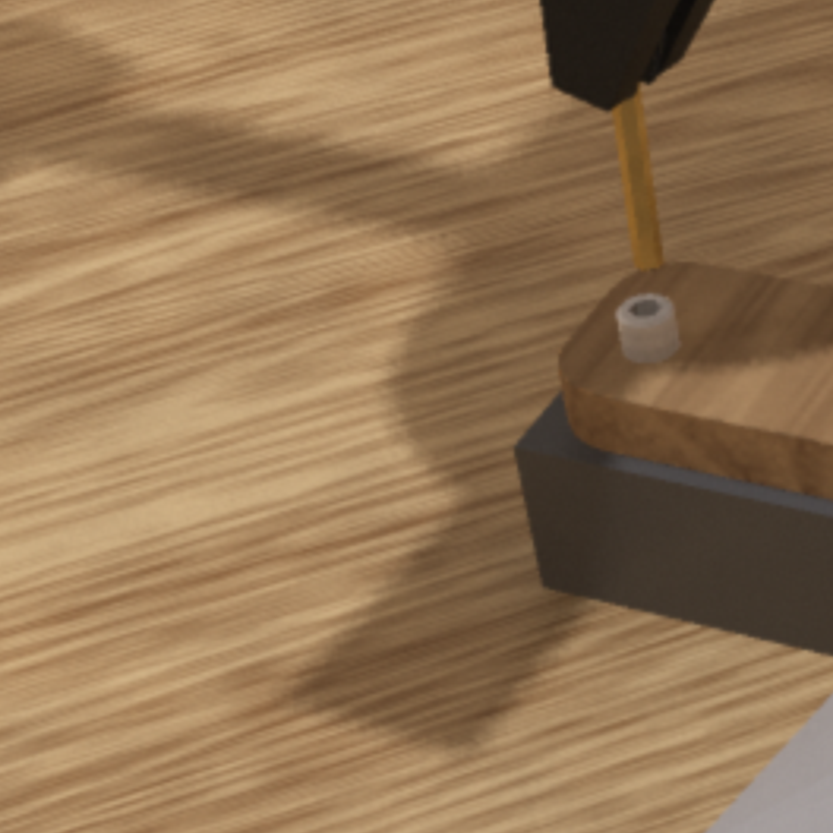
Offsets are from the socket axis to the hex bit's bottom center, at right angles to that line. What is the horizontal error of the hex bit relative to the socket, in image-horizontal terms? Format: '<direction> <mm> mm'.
right 1 mm
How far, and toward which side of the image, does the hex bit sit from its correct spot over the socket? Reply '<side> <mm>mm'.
right 1mm
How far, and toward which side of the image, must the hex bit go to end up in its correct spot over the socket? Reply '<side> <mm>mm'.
left 1mm
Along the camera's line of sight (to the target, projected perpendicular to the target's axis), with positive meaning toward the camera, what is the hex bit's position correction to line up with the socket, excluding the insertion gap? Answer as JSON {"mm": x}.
{"mm": 2}
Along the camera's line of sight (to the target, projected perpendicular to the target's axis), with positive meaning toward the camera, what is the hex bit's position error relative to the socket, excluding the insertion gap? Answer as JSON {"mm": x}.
{"mm": -2}
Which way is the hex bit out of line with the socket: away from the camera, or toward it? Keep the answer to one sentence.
It is out of line away from the camera.
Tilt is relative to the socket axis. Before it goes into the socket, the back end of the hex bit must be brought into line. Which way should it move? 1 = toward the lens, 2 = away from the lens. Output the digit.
1
